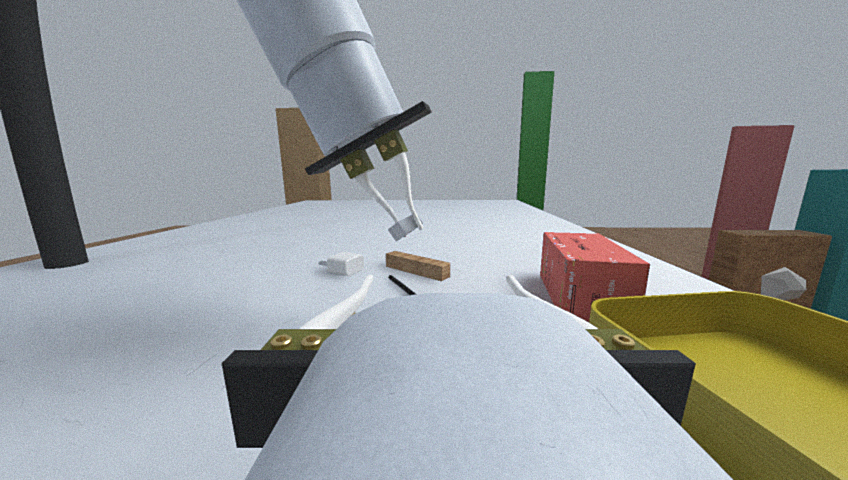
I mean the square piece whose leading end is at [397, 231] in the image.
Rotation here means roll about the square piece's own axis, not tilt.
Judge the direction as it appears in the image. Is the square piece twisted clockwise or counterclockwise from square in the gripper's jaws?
Counterclockwise
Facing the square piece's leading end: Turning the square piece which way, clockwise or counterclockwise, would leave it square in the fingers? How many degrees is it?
11° clockwise
